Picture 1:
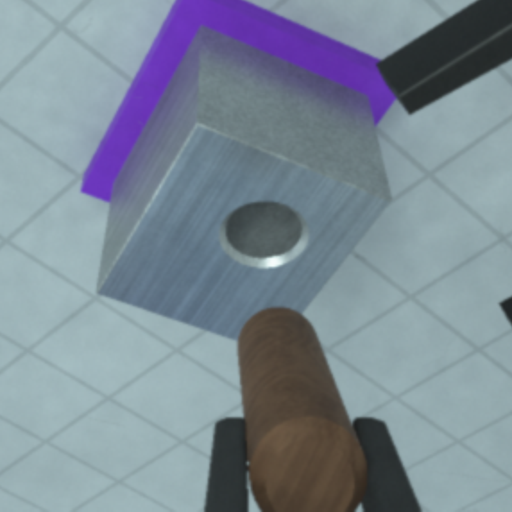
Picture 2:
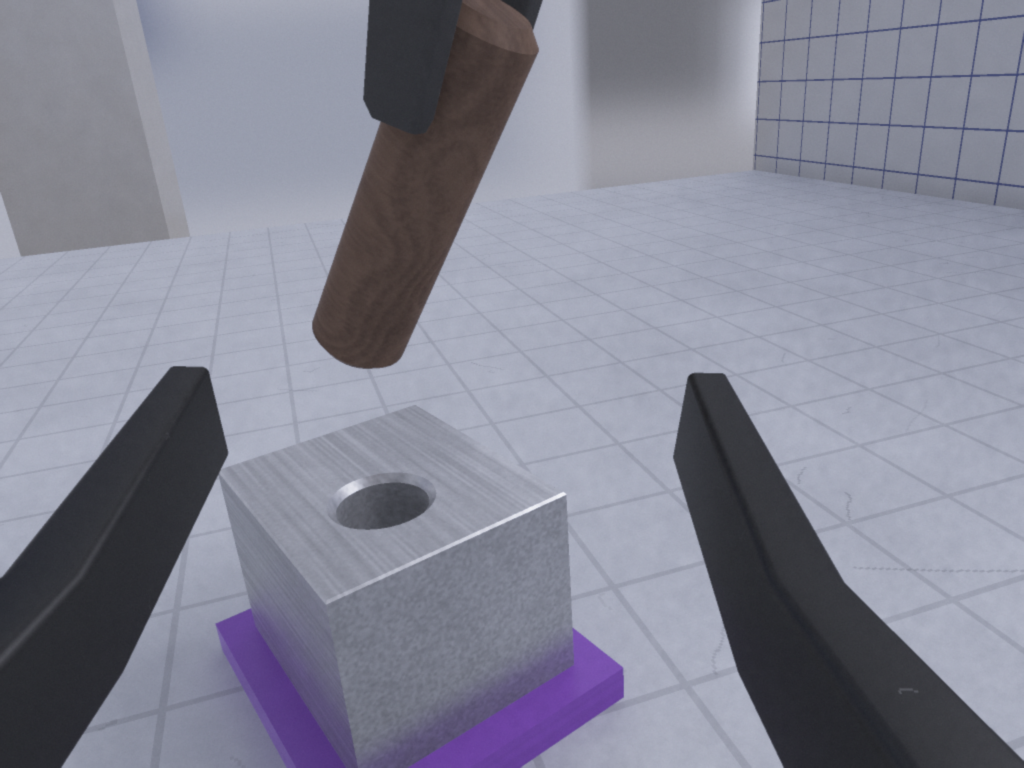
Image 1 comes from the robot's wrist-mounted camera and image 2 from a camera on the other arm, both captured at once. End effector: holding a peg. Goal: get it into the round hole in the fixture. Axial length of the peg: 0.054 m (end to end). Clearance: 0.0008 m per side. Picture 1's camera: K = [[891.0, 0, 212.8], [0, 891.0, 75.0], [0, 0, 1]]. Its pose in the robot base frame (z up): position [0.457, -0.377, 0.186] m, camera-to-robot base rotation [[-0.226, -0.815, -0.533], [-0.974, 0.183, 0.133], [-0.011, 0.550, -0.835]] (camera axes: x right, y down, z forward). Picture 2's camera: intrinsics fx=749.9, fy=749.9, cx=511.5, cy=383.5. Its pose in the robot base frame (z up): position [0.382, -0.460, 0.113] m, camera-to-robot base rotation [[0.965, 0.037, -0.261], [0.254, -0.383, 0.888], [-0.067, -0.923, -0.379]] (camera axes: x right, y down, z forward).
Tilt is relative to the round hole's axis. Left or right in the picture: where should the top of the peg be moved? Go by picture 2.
Left
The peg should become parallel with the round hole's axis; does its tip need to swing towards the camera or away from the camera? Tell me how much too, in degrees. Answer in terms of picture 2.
towards, 23 degrees
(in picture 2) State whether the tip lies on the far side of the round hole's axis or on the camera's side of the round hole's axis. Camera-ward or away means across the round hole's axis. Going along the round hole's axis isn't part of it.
camera's side
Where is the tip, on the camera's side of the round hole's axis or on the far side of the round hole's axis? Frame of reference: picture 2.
camera's side
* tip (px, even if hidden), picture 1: [277, 343]
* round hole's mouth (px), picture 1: [263, 235]
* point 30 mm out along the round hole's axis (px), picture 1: [269, 348]
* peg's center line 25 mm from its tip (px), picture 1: [289, 394]
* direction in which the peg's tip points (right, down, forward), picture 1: [0.00, -0.02, 1.00]
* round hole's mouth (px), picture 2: [381, 499]
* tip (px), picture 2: [355, 345]
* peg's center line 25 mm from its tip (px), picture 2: [407, 214]
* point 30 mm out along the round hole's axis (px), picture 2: [357, 338]
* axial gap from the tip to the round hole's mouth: 0.0294 m
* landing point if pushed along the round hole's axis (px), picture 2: [379, 503]
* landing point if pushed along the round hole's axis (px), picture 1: [270, 233]
